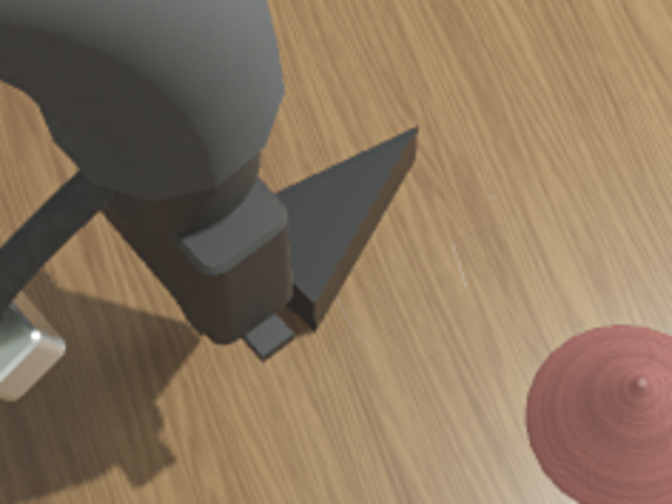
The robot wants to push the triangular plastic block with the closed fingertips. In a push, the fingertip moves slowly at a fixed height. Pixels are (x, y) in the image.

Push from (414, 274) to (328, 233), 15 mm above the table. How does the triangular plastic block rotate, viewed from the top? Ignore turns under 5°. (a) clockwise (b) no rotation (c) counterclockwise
b
